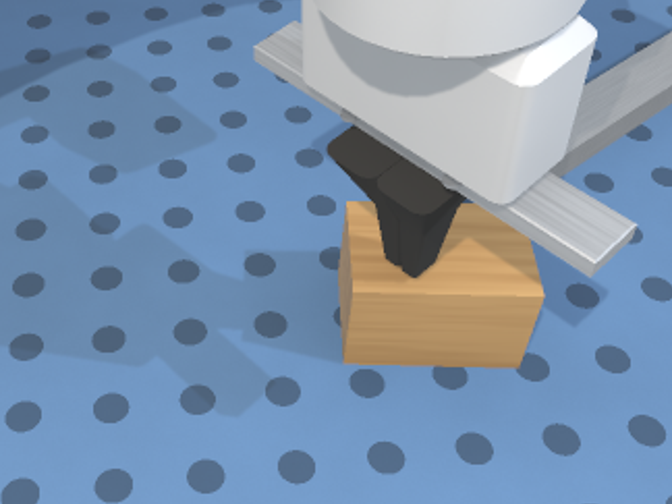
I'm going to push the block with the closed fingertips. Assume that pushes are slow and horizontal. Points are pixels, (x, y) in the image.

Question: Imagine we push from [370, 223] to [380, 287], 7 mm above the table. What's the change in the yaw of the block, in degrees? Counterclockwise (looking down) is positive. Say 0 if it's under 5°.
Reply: 37
